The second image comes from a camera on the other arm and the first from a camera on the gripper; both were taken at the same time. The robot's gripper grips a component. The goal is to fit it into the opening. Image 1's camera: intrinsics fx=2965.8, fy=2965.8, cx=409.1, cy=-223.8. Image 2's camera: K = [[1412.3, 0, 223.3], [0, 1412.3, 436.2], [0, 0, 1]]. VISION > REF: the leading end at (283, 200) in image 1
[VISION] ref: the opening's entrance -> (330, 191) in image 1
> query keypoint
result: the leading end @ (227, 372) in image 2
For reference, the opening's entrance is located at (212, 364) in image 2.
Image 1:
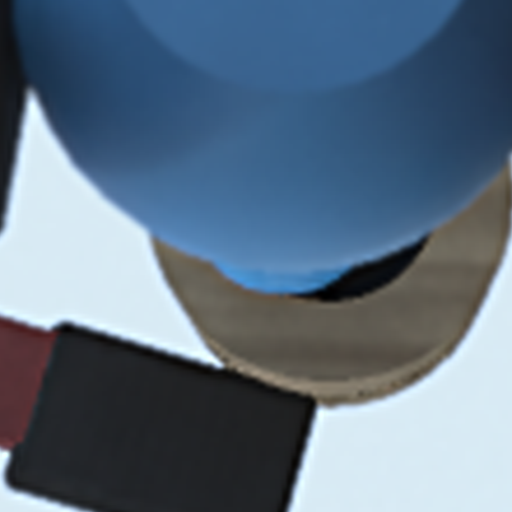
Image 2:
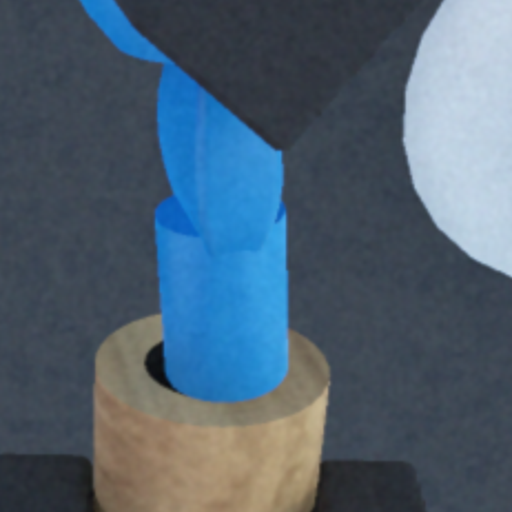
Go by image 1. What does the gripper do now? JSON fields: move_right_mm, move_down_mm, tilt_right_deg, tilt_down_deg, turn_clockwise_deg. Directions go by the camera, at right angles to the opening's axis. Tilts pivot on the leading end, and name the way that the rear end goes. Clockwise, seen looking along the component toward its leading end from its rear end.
{"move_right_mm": 2.3, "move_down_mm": -0.5, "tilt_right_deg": -2, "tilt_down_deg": 5, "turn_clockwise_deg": 0}
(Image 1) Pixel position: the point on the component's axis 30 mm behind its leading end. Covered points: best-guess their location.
(289, 34)
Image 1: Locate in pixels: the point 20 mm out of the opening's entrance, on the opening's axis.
(326, 131)
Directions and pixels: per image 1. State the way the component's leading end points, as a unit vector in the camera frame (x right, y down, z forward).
[-0.05, 0.35, 0.94]
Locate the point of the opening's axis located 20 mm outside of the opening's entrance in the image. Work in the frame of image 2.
(228, 117)
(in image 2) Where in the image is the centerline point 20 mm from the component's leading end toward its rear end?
(216, 120)
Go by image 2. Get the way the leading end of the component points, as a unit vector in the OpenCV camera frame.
[0.04, 0.84, 0.54]
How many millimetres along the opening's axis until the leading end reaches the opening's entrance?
0.5 mm
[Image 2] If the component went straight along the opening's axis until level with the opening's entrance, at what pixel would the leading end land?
(226, 378)
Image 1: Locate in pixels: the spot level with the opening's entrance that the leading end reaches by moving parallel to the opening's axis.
(284, 201)
